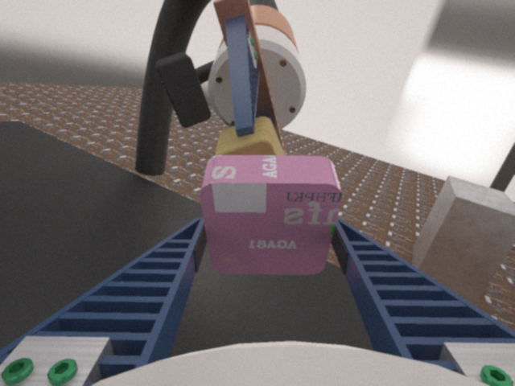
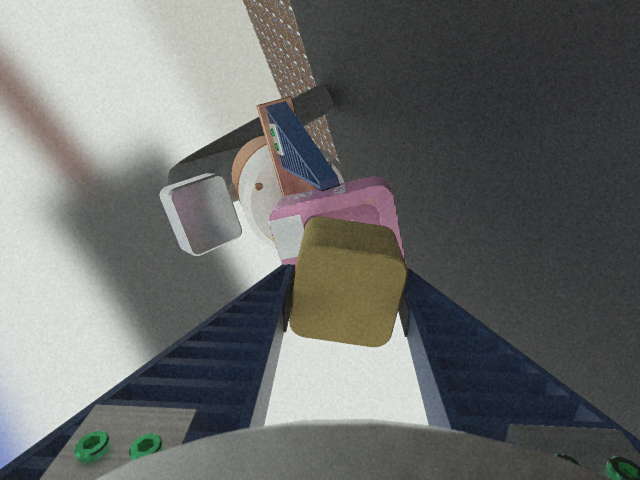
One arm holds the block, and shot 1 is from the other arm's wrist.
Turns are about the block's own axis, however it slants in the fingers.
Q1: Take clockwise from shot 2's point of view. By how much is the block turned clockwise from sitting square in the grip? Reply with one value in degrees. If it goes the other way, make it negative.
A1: +7
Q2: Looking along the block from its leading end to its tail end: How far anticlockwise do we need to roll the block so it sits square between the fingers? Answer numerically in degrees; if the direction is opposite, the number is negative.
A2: -7
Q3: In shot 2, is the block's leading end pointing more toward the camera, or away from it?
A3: away
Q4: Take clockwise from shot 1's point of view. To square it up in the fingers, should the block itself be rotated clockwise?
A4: yes
